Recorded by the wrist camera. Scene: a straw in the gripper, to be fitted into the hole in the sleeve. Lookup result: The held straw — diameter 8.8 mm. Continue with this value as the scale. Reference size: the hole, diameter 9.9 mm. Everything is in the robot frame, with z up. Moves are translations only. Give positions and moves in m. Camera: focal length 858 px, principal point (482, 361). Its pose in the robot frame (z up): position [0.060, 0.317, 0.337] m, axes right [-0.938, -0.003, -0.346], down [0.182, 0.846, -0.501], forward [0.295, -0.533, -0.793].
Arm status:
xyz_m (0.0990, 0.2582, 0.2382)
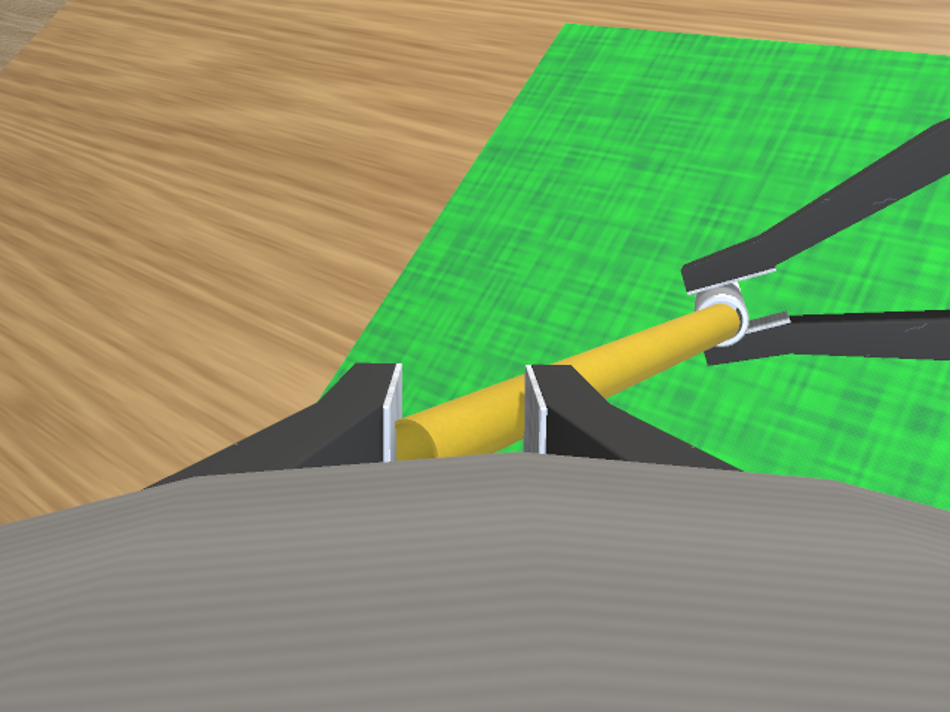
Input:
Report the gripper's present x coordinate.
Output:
0.0990

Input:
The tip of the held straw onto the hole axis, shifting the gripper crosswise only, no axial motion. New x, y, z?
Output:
(0.0989, 0.2587, 0.2377)
